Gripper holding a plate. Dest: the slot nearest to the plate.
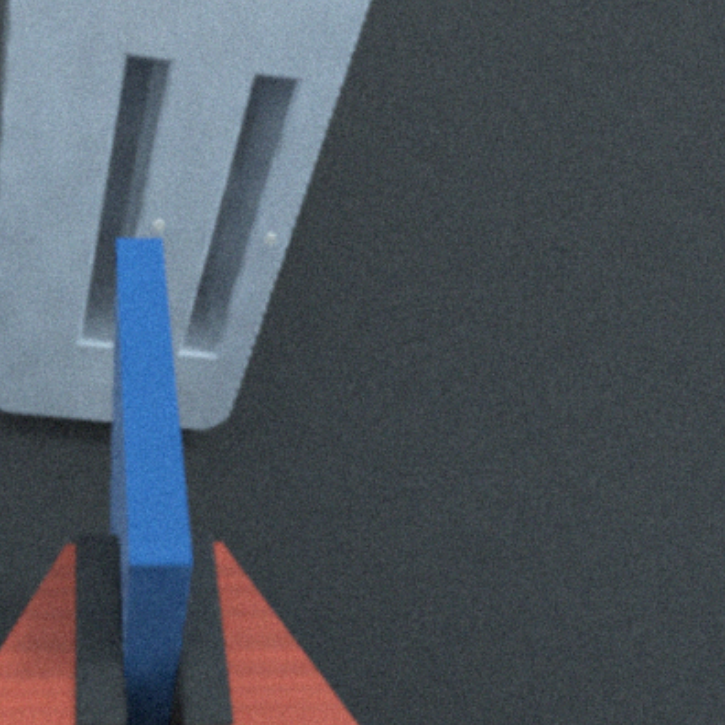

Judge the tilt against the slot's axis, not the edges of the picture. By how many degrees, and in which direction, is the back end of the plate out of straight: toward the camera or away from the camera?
2°, away from the camera
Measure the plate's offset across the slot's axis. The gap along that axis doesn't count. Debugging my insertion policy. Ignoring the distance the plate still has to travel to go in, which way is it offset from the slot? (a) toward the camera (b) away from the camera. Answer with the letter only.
b
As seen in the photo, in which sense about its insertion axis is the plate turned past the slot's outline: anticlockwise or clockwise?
anticlockwise
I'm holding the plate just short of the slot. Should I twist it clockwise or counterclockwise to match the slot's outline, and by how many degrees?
Clockwise, 8 degrees.
